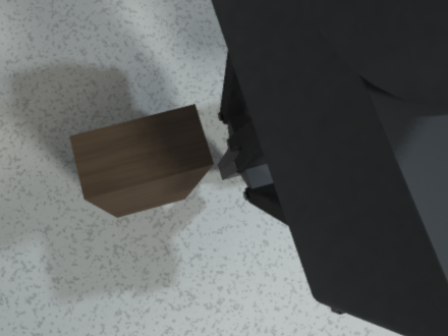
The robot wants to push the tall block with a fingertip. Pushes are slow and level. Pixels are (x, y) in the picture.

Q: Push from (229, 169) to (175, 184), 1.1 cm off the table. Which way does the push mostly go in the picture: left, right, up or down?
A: left

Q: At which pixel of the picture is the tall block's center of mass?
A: (145, 177)

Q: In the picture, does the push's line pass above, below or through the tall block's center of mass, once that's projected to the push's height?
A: Through it

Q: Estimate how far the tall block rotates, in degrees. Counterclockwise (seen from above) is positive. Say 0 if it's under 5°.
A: 0
